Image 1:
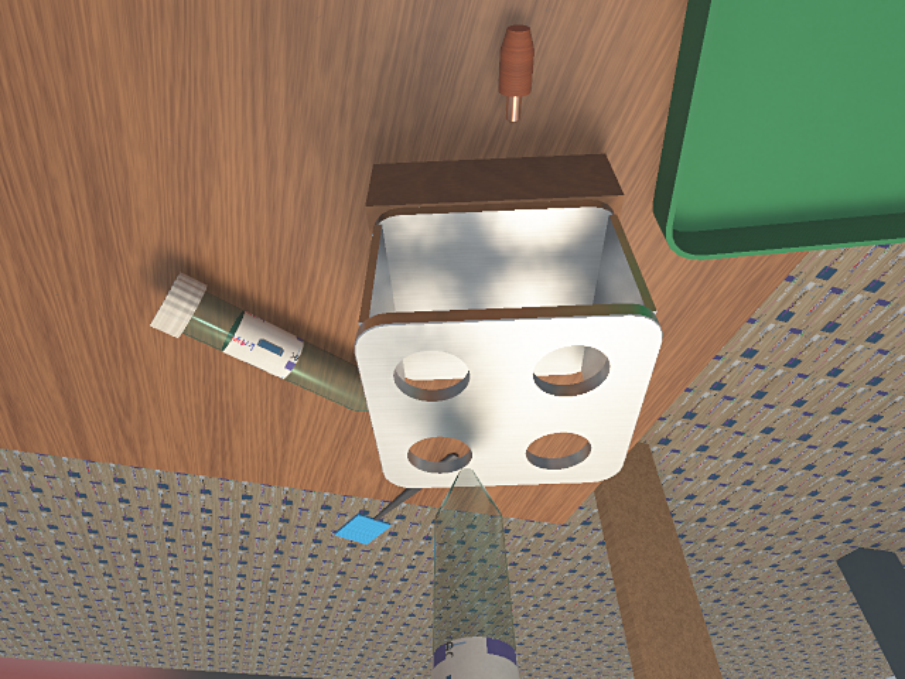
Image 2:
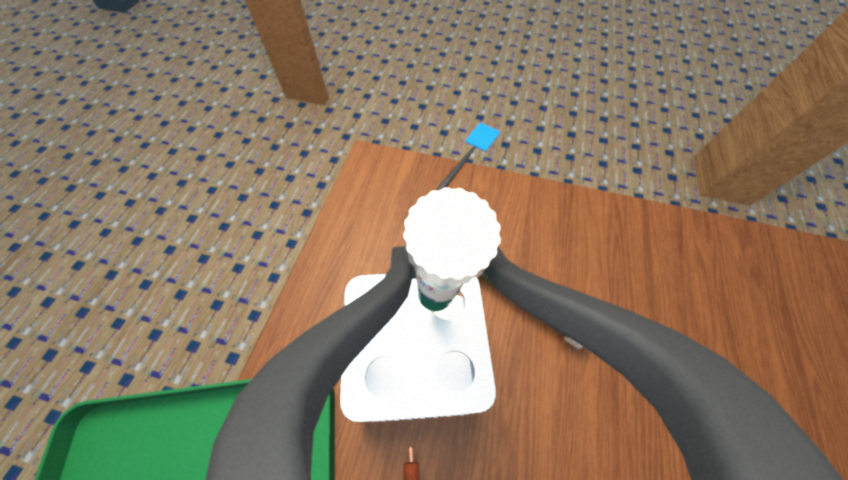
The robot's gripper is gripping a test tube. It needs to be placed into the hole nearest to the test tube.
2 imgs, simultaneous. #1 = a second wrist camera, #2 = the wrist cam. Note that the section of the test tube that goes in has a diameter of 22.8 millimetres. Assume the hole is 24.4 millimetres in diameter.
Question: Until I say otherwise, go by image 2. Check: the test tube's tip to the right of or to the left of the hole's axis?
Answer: left
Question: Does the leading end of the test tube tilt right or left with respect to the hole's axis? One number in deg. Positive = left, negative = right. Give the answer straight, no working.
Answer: 2
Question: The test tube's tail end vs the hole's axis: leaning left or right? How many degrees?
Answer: right, 2°
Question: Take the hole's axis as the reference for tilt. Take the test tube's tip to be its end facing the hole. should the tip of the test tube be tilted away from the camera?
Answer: no
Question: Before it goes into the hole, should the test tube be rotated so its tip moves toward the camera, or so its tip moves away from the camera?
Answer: It should be rotated so its tip moves toward the camera.
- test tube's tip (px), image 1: (466, 473)
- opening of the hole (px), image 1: (439, 455)
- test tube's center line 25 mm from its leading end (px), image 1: (469, 532)
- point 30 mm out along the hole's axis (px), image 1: (439, 532)
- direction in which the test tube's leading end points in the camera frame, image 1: [-0.01, -0.57, 0.82]
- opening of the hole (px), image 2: (448, 301)
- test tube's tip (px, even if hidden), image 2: (434, 298)
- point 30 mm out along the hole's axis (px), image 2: (451, 286)
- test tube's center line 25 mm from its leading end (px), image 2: (436, 291)
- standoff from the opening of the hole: 0.0074 m
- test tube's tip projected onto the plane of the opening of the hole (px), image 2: (433, 301)
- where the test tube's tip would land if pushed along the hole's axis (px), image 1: (465, 456)
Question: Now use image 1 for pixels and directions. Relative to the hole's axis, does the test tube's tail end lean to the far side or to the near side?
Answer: near side
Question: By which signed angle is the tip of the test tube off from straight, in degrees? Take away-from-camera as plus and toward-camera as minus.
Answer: +10°
